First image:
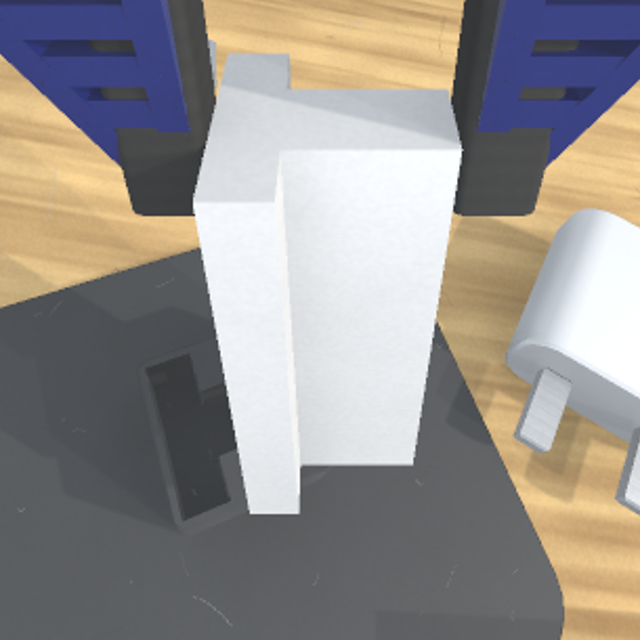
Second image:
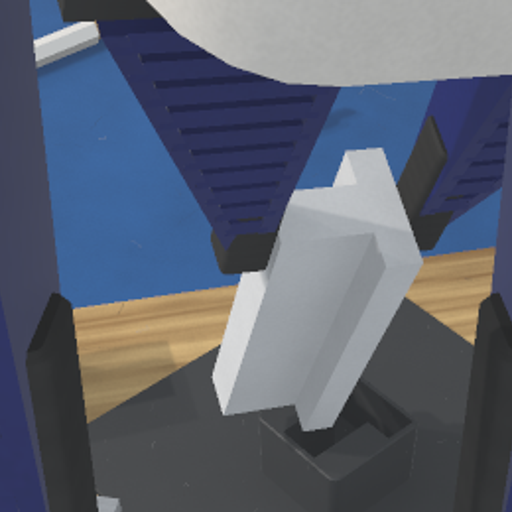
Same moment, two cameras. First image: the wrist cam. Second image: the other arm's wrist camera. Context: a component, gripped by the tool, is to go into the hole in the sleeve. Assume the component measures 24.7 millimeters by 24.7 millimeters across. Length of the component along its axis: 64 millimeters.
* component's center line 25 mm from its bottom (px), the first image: [333, 342]
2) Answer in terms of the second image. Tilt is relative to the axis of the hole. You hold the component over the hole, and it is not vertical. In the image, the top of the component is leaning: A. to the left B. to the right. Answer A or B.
B
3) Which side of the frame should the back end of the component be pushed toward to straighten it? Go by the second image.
Left
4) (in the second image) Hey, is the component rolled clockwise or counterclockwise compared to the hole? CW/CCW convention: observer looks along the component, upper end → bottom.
clockwise
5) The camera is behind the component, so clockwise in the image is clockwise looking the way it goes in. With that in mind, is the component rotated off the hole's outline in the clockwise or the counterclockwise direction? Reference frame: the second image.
It's rotated off in the clockwise direction.
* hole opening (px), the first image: [235, 413]
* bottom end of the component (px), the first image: [333, 432]
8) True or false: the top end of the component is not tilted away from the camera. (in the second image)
True
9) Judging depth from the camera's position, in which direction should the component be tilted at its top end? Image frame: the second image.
Away from the camera's position
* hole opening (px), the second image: [338, 418]
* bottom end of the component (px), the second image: [268, 388]
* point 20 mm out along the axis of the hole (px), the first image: [236, 388]
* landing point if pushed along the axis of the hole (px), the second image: [269, 421]
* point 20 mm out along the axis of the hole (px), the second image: [340, 357]
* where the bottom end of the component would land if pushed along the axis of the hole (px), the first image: [325, 443]
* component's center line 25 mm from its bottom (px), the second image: [291, 330]
